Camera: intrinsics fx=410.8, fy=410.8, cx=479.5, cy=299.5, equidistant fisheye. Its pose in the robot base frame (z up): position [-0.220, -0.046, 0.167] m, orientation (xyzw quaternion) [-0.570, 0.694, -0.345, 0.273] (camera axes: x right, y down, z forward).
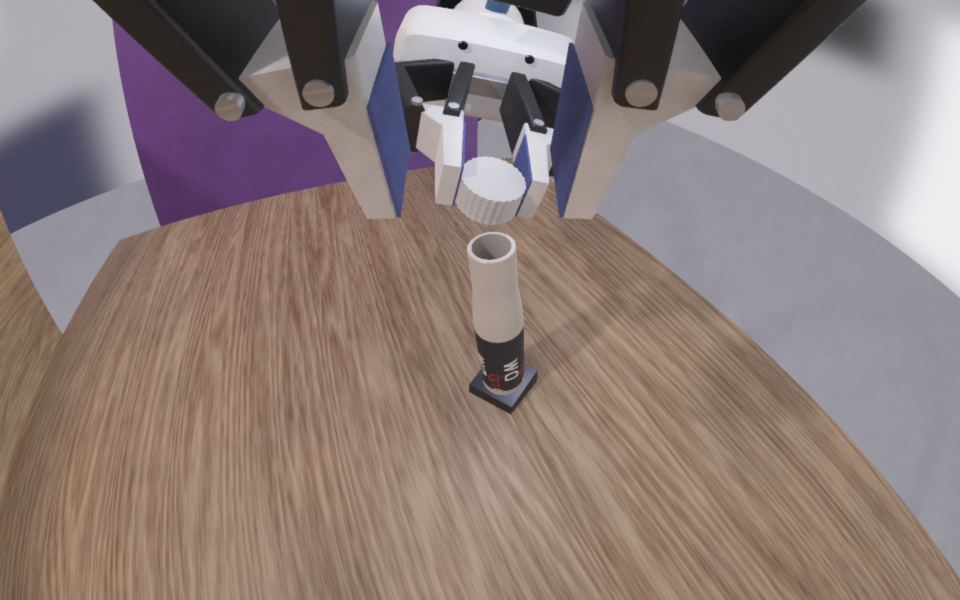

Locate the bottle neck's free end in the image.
[491, 246]

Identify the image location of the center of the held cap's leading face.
[486, 201]

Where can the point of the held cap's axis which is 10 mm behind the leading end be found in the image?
[492, 182]

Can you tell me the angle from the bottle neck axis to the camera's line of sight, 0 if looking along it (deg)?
51

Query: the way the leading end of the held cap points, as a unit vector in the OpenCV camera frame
[-0.22, 0.51, 0.83]

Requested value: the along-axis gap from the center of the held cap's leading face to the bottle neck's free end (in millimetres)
4.7

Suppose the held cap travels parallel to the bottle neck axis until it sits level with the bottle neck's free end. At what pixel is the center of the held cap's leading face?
[487, 211]

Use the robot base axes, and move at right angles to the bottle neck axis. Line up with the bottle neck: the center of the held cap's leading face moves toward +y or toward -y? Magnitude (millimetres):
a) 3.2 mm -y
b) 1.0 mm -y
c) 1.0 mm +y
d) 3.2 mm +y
d

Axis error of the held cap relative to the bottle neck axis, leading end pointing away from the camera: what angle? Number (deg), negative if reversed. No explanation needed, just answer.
+13

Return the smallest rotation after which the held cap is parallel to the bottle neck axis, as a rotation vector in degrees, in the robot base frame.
[-15, 15, -4]

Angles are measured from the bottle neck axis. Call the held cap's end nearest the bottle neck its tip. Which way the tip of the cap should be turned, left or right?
It should be turned to the right.

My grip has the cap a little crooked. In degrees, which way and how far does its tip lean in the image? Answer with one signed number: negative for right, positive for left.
18°

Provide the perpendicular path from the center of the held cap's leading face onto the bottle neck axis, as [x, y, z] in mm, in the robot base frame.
[-21.9, 3.2, -3.4]

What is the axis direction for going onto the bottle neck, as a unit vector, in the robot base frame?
[0.13, -0.14, -0.98]

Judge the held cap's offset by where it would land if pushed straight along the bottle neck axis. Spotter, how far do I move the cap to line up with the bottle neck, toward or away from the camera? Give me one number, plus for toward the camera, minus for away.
+22.4 mm

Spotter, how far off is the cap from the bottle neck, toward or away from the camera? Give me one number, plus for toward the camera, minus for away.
-22.4 mm
